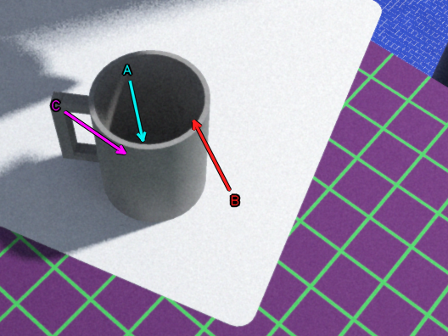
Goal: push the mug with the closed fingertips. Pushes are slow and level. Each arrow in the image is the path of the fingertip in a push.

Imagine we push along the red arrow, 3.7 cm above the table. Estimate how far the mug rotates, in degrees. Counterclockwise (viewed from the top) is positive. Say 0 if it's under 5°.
30
